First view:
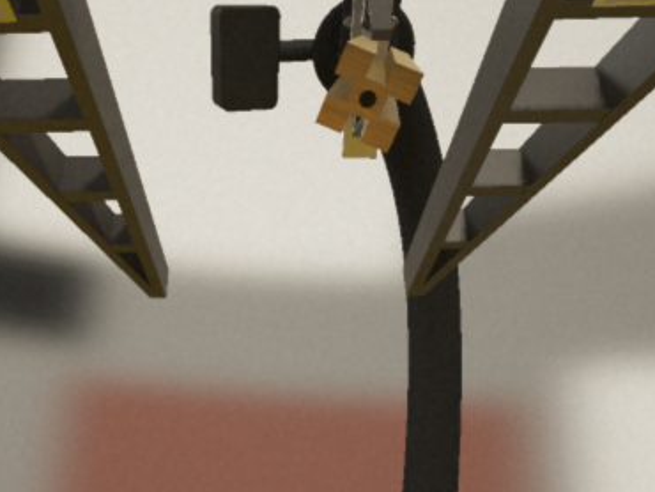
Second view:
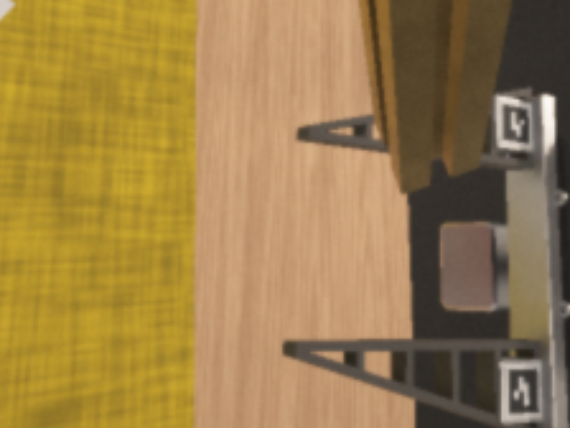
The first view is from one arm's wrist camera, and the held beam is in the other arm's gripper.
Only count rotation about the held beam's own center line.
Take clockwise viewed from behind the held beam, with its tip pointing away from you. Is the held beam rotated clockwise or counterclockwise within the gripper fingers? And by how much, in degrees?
19.9° counterclockwise
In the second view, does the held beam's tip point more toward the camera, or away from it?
Away
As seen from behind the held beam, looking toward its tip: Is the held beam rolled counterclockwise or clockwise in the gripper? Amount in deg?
19.9° counterclockwise
